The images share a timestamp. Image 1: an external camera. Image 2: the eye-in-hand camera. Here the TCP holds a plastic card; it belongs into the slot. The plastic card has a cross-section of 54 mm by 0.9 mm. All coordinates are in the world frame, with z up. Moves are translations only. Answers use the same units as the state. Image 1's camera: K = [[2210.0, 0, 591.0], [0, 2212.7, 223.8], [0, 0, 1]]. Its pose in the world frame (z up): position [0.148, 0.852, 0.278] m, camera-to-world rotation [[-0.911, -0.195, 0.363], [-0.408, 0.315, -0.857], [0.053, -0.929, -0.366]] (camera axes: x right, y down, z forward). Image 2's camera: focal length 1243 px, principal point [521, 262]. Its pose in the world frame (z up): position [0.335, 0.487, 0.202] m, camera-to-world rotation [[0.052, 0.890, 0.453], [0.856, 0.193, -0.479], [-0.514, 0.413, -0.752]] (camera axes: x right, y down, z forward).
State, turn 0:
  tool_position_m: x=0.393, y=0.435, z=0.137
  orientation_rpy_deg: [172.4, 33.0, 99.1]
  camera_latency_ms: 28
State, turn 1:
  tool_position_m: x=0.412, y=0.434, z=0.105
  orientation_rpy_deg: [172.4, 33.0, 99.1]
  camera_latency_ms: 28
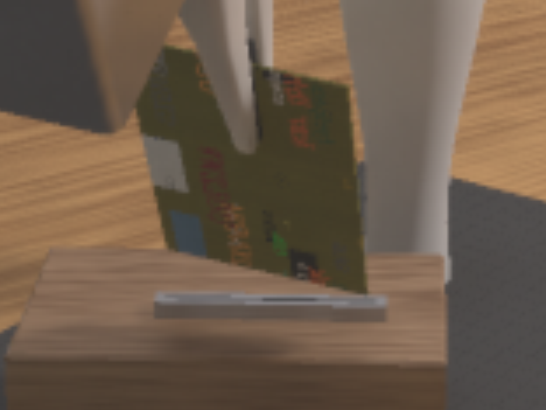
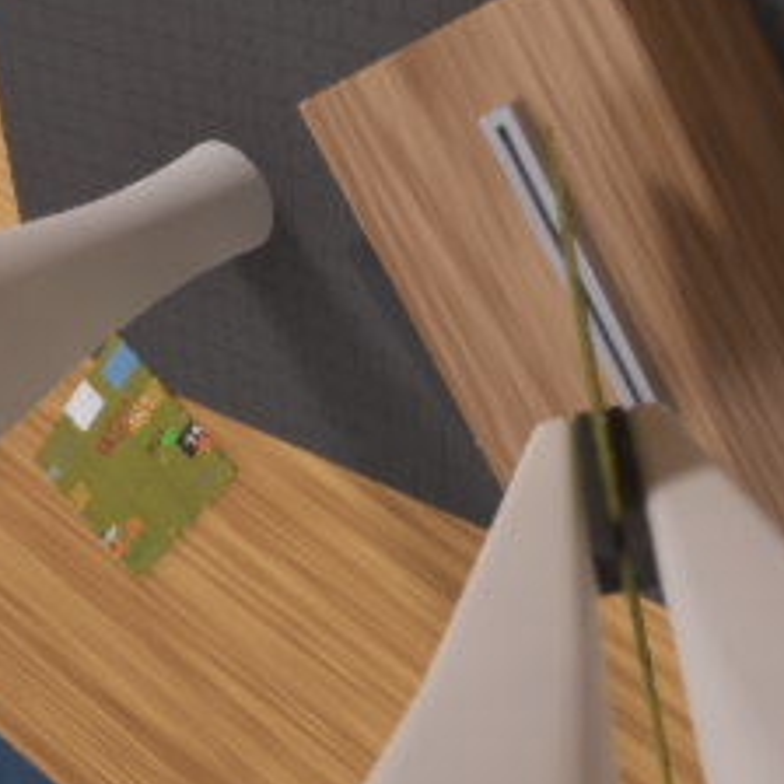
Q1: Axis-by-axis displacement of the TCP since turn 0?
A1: x=0.019, y=-0.001, z=-0.032
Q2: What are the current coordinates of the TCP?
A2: x=0.412, y=0.434, z=0.105
